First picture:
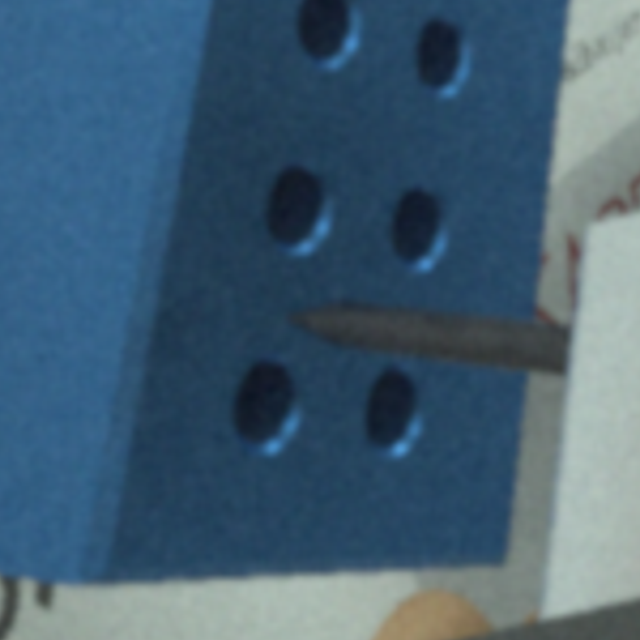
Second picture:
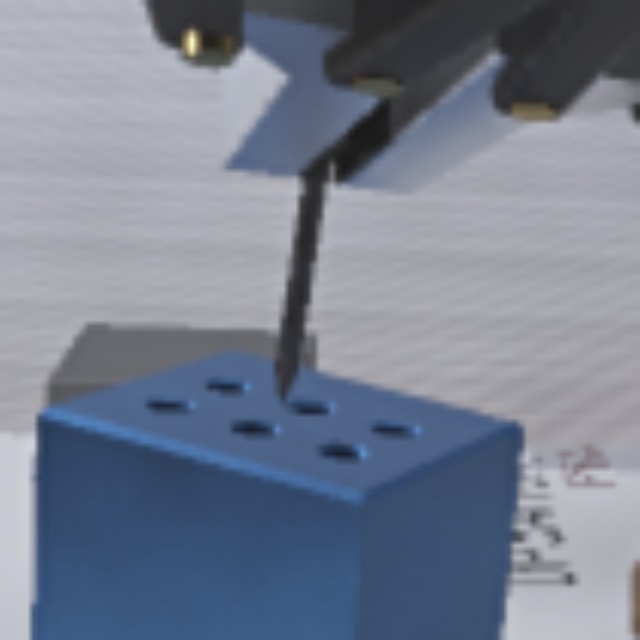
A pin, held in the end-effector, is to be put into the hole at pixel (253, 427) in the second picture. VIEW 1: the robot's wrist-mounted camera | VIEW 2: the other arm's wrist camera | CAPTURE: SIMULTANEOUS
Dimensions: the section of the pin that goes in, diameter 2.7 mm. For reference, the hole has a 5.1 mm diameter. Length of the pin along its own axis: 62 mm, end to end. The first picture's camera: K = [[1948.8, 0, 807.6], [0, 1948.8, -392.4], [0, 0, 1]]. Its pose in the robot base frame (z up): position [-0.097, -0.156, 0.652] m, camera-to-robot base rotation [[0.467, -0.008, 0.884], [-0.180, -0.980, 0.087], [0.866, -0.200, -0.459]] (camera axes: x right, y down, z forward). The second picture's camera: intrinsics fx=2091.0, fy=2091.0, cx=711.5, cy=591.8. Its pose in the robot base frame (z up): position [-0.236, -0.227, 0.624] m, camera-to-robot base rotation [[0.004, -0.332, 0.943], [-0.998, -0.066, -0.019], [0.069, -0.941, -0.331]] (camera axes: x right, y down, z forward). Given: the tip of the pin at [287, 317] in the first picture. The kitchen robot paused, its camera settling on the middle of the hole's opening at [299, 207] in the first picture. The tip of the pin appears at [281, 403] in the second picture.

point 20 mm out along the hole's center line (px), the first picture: [546, 212]
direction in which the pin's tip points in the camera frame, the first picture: [-0.90, 0.06, 0.44]
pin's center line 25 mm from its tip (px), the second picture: [314, 182]
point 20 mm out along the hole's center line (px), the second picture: [264, 258]
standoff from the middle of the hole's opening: 5.7 mm
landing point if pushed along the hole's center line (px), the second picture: [278, 451]
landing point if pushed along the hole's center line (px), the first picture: [219, 313]

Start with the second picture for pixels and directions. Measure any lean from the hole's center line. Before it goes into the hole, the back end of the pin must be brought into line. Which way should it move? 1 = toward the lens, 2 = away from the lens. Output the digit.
1

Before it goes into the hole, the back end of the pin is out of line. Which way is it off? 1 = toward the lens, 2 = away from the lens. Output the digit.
2

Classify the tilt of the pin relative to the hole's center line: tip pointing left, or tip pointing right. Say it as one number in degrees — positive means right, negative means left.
-4.7

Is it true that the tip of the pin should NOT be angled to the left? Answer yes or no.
yes

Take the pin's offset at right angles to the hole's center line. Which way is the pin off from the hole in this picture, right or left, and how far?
Right, 2.9 mm

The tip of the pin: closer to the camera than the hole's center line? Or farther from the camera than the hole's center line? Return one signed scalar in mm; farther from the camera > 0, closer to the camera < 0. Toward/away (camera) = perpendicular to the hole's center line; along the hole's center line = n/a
-8.2
